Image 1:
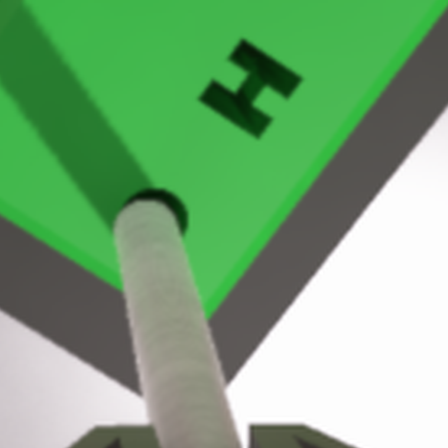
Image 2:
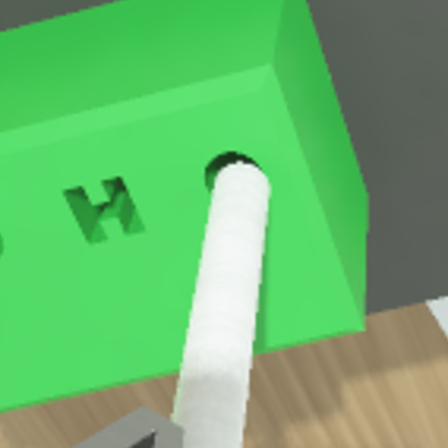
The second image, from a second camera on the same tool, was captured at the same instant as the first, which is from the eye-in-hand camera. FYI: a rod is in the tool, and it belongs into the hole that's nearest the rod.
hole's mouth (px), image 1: (153, 220)
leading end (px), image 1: (145, 230)
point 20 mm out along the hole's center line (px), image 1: (174, 284)
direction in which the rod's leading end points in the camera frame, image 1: [0.06, -0.33, 0.94]
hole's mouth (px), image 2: (234, 179)
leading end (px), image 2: (242, 188)
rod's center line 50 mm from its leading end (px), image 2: (205, 438)
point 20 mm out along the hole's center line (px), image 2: (217, 261)
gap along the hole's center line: 1.8 mm
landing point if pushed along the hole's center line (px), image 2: (243, 181)
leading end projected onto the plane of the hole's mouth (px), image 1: (144, 225)

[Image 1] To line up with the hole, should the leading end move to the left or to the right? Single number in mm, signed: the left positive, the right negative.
-1.1

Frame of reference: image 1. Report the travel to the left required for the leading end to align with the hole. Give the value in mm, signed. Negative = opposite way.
-1.1

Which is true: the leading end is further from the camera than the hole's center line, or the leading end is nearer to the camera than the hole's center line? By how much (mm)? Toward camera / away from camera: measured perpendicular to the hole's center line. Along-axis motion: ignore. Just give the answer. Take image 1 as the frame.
further, 0.2 mm

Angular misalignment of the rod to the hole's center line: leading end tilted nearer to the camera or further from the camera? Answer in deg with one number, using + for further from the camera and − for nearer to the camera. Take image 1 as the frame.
-1

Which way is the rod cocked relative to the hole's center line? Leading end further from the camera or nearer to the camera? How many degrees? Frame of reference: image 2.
0 degrees

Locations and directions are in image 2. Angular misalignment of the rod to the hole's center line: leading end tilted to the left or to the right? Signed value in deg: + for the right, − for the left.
-1
